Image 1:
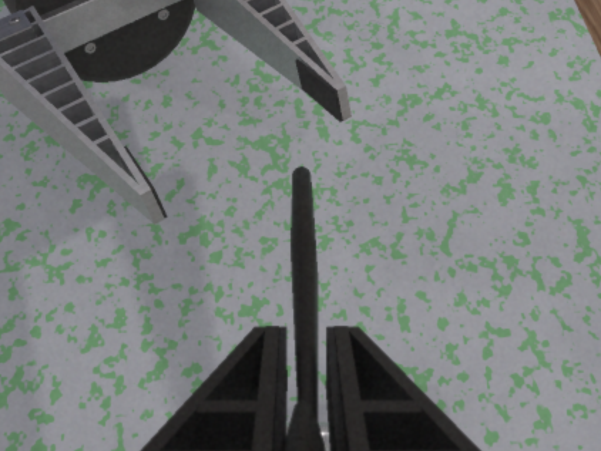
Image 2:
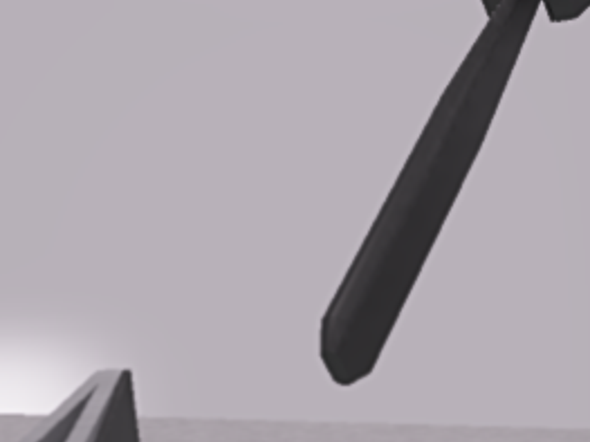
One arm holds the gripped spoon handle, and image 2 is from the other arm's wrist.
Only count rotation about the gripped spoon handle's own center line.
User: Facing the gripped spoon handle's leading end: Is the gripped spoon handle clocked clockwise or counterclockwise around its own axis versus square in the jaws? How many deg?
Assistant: Clockwise, 5 degrees

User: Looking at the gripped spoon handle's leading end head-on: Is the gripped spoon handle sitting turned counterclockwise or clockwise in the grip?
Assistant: Clockwise

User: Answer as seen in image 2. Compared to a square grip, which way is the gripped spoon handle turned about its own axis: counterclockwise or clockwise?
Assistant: Clockwise
